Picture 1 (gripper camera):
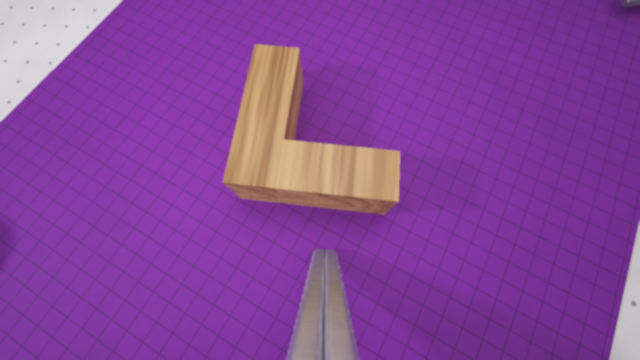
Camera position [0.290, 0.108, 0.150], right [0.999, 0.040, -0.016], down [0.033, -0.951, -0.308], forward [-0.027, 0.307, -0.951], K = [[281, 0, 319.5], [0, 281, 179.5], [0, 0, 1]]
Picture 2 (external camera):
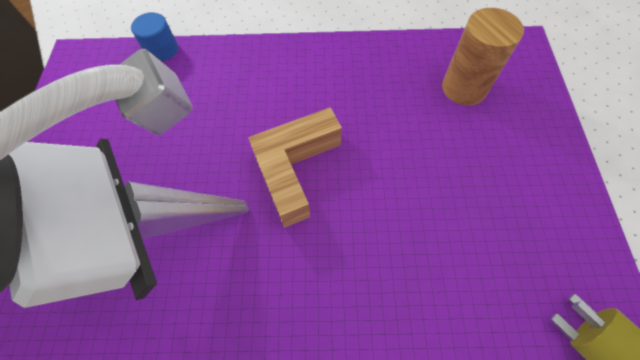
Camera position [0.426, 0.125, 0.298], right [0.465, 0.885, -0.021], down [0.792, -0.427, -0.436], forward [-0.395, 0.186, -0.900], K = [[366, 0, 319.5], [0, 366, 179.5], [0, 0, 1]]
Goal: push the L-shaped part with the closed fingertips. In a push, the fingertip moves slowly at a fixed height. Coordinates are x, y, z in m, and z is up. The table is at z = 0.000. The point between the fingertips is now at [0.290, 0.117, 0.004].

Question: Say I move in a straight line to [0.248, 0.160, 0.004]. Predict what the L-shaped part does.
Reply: It slides, and turns clockwise by about 15° (seen from above).
